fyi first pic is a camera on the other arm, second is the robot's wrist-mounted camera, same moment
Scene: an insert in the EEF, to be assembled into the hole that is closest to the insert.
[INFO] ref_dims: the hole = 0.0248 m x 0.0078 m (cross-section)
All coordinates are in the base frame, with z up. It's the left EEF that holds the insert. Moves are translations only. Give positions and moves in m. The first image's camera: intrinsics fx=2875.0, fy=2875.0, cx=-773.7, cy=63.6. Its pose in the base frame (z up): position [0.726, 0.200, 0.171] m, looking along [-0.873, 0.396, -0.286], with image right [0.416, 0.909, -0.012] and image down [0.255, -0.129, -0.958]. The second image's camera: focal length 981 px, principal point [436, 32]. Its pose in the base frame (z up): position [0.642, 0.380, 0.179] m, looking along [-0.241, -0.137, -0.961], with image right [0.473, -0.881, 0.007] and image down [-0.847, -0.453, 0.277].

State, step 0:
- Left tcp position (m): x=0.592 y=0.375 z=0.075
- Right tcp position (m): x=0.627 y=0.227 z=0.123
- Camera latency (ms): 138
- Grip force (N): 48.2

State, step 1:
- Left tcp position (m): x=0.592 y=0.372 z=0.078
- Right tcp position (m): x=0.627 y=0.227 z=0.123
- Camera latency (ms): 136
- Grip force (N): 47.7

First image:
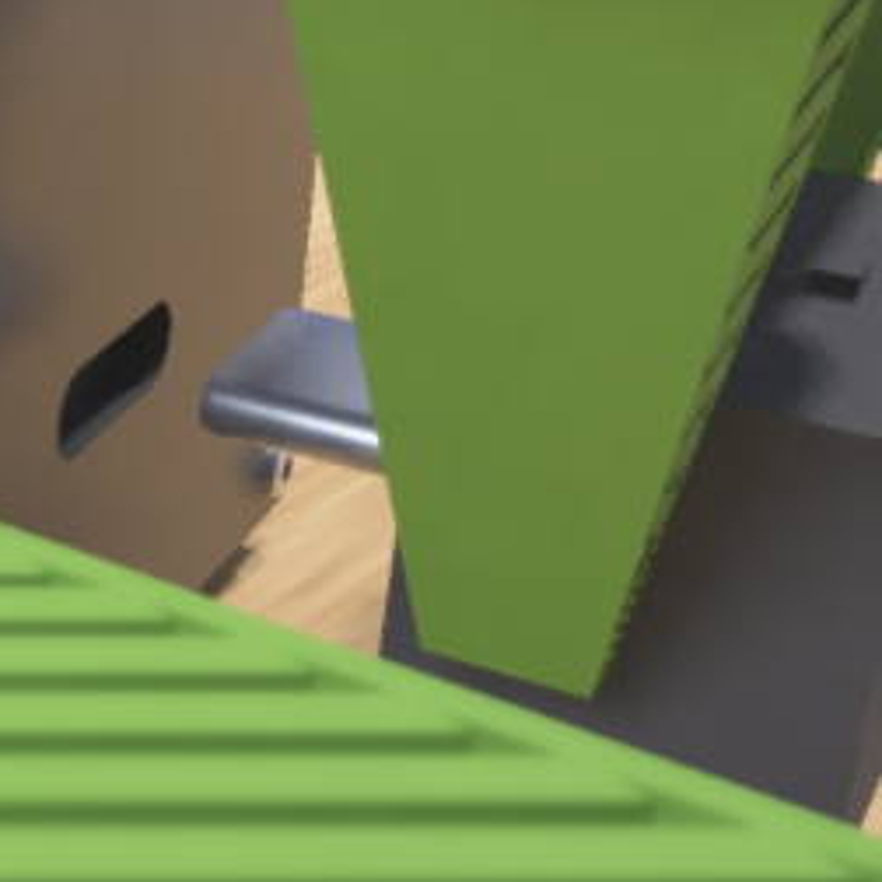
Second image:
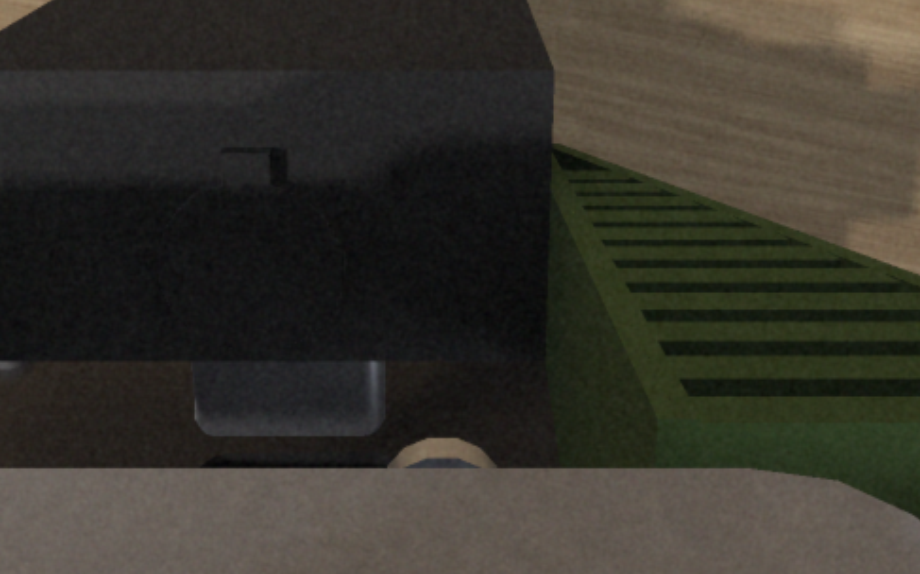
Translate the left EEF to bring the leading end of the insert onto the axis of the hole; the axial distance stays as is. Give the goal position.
x=0.592 y=0.372 z=0.074
